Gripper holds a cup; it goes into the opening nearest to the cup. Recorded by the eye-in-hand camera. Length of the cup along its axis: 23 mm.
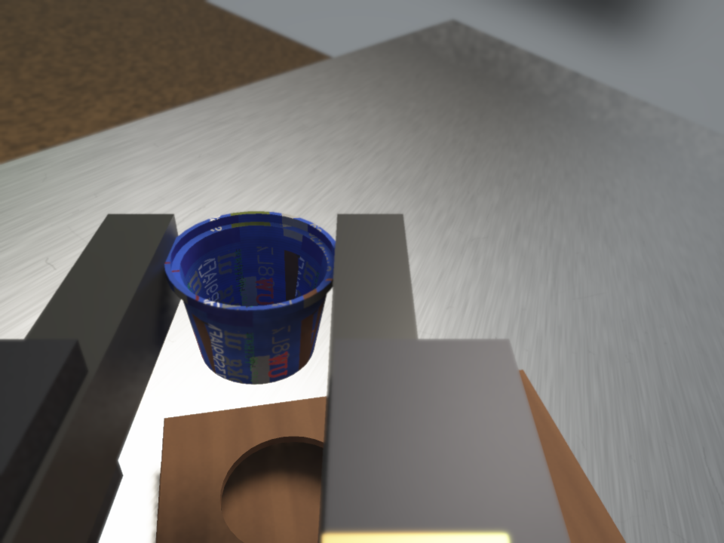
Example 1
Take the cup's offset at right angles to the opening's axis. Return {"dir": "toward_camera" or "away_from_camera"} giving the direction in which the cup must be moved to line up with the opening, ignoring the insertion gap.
{"dir": "toward_camera"}

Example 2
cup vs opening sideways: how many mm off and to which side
4.1 mm, left

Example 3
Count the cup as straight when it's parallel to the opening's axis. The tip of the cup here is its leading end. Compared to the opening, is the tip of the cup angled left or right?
Left.

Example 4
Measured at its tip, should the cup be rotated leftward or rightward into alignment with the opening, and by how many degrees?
Rightward, 2°
